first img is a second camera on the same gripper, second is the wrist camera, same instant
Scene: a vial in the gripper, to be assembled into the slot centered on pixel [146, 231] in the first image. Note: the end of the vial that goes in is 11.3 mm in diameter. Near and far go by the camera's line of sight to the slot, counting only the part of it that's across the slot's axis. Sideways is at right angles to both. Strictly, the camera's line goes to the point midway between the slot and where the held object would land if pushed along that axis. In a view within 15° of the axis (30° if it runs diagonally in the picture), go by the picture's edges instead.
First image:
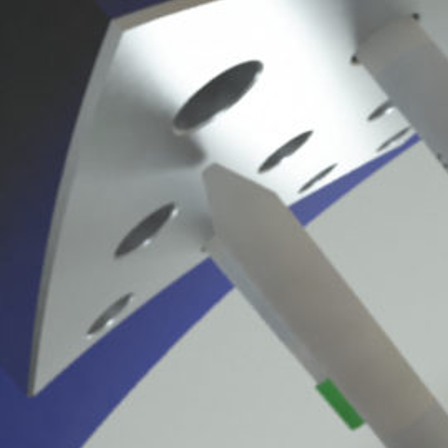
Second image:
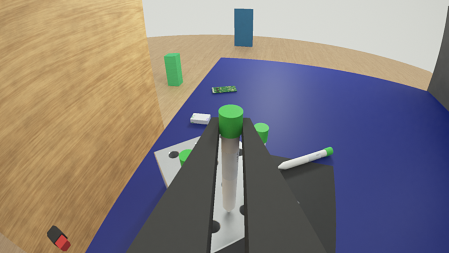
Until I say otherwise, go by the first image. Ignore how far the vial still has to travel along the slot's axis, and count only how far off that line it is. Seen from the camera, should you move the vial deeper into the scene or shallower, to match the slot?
Deeper
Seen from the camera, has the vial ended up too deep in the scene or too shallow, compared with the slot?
Too shallow
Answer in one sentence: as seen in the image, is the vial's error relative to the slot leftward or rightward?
Its error is rightward.
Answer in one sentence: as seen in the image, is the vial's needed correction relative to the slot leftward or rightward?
Its needed correction is leftward.
